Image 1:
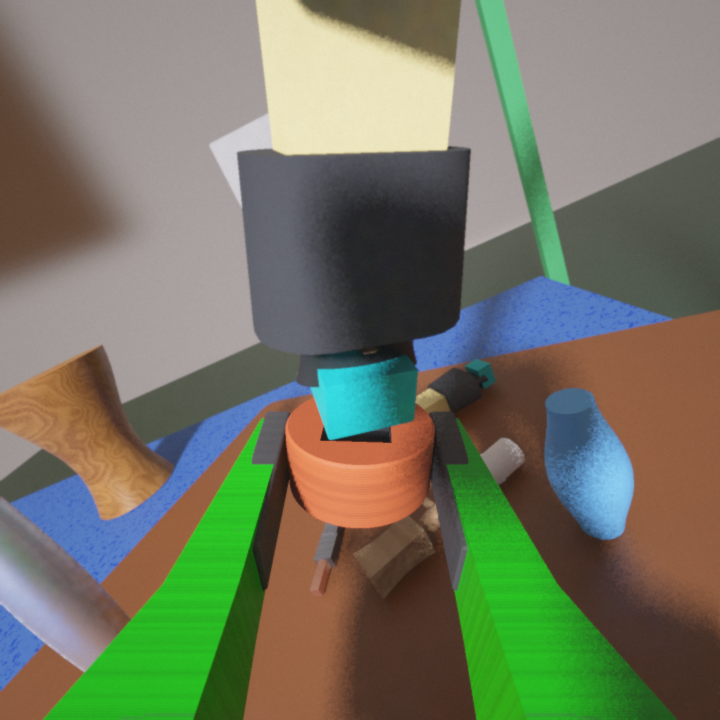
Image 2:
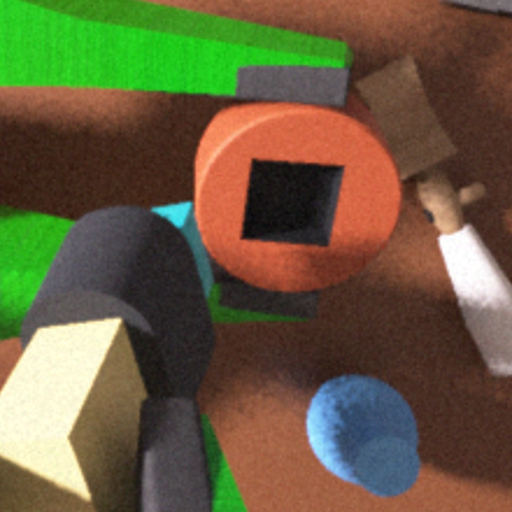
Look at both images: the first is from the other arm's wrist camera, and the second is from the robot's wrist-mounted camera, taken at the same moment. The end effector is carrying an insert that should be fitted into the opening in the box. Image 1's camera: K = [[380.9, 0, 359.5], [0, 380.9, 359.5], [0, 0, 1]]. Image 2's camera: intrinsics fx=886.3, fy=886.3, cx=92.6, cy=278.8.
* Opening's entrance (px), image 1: [357, 422]
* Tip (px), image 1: [359, 405]
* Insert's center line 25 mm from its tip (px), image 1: [357, 260]
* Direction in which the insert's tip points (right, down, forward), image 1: [0.01, 0.85, 0.52]
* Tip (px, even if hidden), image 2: [162, 246]
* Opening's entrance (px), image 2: [291, 203]
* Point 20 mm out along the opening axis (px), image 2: [302, 260]
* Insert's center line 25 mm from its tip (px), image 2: [125, 328]
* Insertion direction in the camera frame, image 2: [0.10, -0.51, 0.85]
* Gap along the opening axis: 16.8 mm
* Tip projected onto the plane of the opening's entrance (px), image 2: [165, 200]
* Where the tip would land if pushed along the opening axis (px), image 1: [358, 484]
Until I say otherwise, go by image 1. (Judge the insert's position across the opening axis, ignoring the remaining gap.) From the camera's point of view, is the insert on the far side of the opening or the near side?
The near side
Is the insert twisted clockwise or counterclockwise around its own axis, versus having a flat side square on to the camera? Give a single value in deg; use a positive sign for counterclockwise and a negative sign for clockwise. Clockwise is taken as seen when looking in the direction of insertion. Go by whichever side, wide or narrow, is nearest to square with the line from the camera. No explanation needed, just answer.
16.8
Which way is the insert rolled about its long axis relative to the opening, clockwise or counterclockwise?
Counterclockwise
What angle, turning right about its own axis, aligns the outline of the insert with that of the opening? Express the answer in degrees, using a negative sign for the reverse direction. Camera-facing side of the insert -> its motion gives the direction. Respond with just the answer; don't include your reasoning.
-20.0
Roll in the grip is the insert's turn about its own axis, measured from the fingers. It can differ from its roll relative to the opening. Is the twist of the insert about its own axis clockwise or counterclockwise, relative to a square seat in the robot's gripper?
Counterclockwise
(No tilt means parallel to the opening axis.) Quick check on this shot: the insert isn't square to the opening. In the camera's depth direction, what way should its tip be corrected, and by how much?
Toward the camera, 9.6°
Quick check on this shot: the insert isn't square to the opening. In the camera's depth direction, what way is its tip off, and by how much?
Away from the camera, 9.6°
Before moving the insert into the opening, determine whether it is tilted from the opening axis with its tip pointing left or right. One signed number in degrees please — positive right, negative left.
1.0
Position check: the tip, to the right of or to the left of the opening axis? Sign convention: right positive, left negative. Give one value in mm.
0.3
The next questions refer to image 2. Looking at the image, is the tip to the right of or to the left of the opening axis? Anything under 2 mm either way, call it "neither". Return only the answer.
Left
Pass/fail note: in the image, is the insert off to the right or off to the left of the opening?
Off to the left
